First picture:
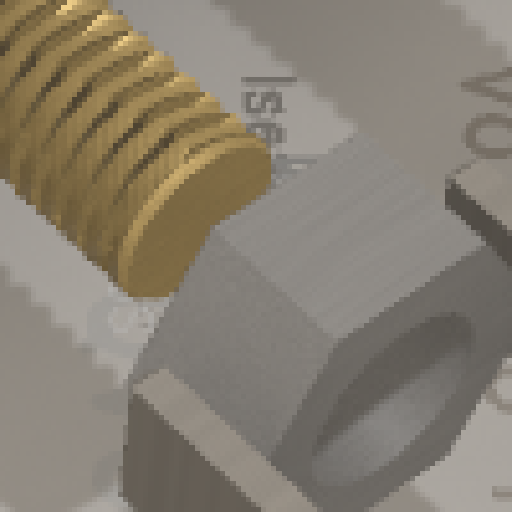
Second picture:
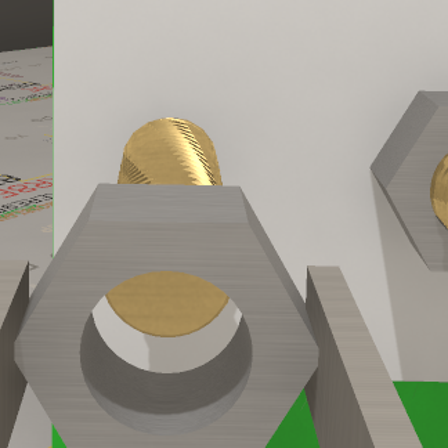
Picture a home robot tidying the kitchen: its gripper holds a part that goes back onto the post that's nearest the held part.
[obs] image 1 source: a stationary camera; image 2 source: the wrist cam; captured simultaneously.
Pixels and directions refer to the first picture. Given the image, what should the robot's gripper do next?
It's lined up and straight, so slide it straight on.
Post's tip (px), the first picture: (200, 223)
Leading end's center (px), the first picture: (269, 287)
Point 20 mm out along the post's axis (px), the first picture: (344, 354)
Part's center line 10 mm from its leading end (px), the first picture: (342, 353)
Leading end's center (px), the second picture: (167, 300)
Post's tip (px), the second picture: (167, 274)
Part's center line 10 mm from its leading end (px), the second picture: (166, 330)
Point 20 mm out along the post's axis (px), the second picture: (166, 330)
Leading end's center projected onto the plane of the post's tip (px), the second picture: (167, 275)
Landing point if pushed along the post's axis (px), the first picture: (200, 224)
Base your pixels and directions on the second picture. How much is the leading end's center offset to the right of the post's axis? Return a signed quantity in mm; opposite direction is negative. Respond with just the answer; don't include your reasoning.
0
